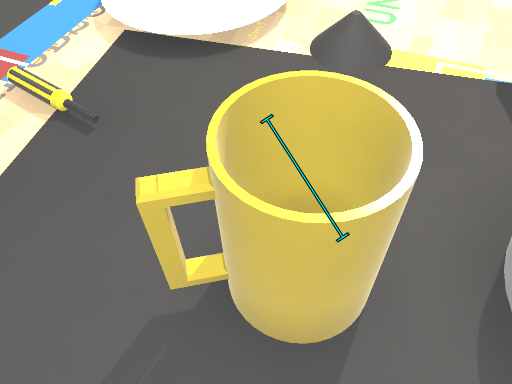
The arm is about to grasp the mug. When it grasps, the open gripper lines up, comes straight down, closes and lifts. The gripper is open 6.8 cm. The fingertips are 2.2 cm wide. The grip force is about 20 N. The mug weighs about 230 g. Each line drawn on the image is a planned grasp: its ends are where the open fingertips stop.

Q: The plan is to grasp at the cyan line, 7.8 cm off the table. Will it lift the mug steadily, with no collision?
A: No
